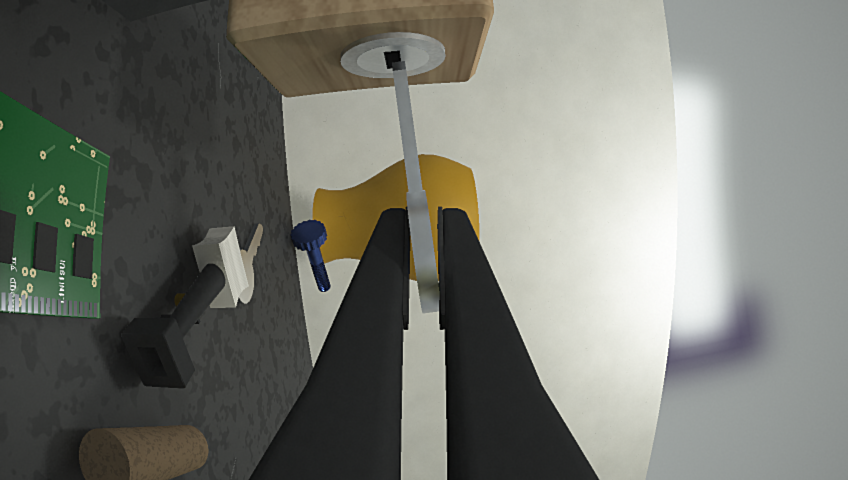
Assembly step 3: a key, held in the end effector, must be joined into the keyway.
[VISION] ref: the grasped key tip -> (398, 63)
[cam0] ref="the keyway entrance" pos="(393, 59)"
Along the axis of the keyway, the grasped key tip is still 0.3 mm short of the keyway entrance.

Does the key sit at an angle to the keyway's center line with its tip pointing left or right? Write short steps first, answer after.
Tip at (398, 63)
50 mm back along its center line: (430, 302)
If it were straight, that would be at (415, 305)
The difference has a component of 15.9 px right
At about 4.97 px/mm, that's 15.9 / 4.97 = 3.2 mm
Its tail end leans asin(3.2 / 50) = 4° that way, so its tip points left
=> Left
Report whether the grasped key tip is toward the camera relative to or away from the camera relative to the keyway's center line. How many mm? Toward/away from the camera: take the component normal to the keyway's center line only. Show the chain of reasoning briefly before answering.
Tip at (398, 63), keyway at (393, 59)
Gap along the axis ≈ 0.3 mm
Pushed straight in, it lands at (398, 62)
Its miss has a component of 3.1 px away from the camera
Scale that way ≈ 1.82 px/mm
Offset = 3.1 / 1.82 = 1.7 mm
=> 1.7 mm away
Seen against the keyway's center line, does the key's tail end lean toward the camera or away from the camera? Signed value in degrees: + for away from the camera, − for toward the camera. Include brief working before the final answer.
If it were straight, the key would be seen about 68° from end-on
It's seen about 69° from end-on
Its tail end leans 69 - 68 = 1° away from the camera, so its tip points toward the camera
=> +1
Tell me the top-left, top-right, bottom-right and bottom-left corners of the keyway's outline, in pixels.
(383, 51), (399, 50), (401, 67), (387, 68)
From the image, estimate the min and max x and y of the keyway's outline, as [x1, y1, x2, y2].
[383, 50, 401, 68]
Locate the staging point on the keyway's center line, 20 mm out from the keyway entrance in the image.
(398, 153)
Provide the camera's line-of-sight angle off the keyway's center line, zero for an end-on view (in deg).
67
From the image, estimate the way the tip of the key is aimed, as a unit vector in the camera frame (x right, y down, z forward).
[-0.13, -0.99, -0.03]
